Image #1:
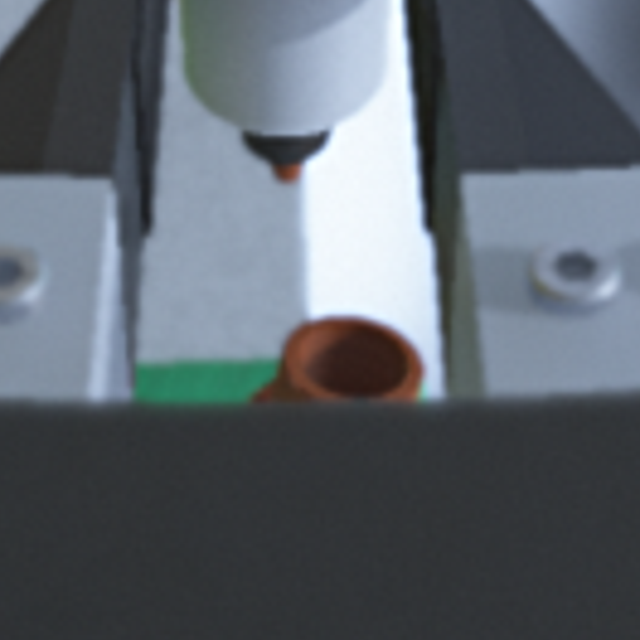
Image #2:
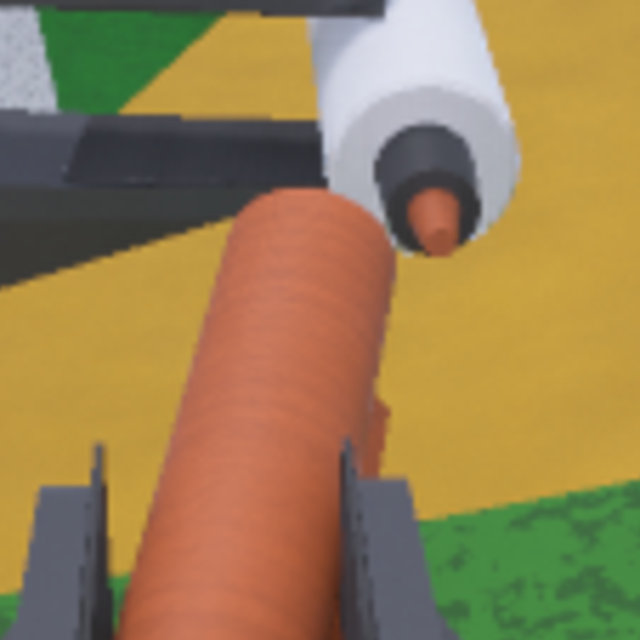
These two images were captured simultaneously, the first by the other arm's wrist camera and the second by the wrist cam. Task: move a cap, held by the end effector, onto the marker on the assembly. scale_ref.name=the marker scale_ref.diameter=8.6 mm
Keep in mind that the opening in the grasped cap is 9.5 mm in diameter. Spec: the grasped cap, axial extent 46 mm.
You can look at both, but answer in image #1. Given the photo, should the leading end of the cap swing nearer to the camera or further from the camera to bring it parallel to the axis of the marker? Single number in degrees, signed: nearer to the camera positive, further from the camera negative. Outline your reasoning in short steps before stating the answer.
Leading end at (354, 359)
10 mm back along its center line: (335, 436)
If it were straight, that would be at (351, 421)
The difference has a component of 17.1 px nearer to the camera
At about 9.26 px/mm, that's 17.1 / 9.26 = 1.8 mm
Its rear end leans asin(1.8 / 10) = 10° that way, so its leading end points further from the camera
So: 10

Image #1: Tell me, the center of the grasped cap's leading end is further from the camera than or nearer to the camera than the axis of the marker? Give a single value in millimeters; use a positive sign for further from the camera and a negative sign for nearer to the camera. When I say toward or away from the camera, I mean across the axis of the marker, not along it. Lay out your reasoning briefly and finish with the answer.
Image #1: leading end at (354, 359), marker at (286, 172)
Image #2: leading end at (311, 257), marker at (440, 243)
Let g be the gap along the axis, d the offset away from image #1's camera, and s the offset to the right in image #1
s ≈ 5.9 mm
In image #1 it looks 16.3 mm out along the axis: 0.64 g - 0.76 d + 0.02 s = 16.3
In image #2 it looks -9.3 mm across the axis (right is positive): 0.98 d + 0.19 s = -9.3
Solving: g = 12.7 mm, d = -10.6 mm
So: -10.6

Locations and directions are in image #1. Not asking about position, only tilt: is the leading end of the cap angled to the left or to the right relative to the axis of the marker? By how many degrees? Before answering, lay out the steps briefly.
Leading end at (354, 359)
10 mm back along its center line: (335, 436)
If it were straight, that would be at (351, 421)
The difference has a component of 16.0 px to the left
At about 11.36 px/mm, that's 16.0 / 11.36 = 1.4 mm
Its rear end leans asin(1.4 / 10) = 8° that way, so its leading end points to the right
So: 8° right
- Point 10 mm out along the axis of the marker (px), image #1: (287, 244)
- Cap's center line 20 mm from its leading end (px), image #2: (269, 438)
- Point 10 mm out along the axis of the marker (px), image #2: (453, 305)
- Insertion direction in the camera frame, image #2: [0.00, -0.43, 0.90]
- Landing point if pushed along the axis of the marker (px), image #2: (303, 182)
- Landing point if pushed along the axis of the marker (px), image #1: (357, 272)
